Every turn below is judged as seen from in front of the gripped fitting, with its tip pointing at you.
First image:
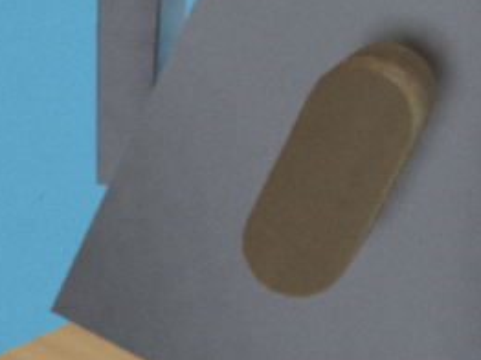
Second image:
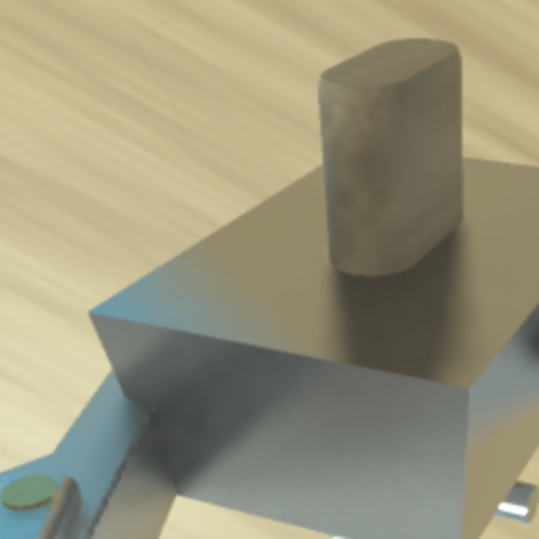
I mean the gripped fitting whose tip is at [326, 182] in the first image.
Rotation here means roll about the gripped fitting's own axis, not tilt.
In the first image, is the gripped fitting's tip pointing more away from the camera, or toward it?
Toward

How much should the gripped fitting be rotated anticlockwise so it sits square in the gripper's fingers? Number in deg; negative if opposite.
22

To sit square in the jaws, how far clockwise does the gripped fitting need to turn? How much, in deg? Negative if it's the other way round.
-22
